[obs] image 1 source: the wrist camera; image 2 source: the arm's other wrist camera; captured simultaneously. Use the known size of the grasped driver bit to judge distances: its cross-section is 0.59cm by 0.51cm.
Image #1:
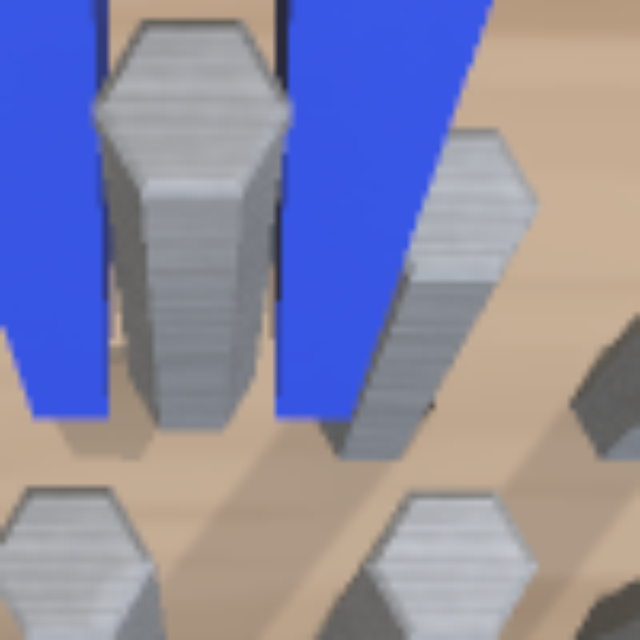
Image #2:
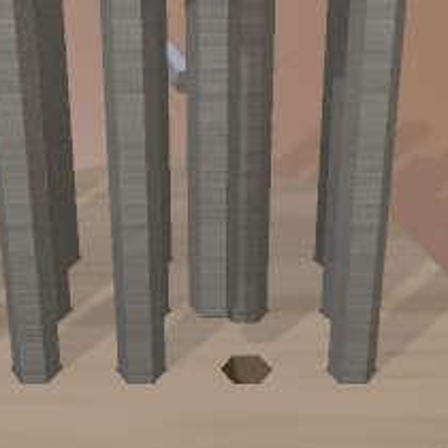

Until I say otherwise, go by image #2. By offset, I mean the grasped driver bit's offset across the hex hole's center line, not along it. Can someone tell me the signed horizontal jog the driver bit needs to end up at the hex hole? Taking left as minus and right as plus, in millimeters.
+4.1 mm

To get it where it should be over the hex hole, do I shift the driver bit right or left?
right
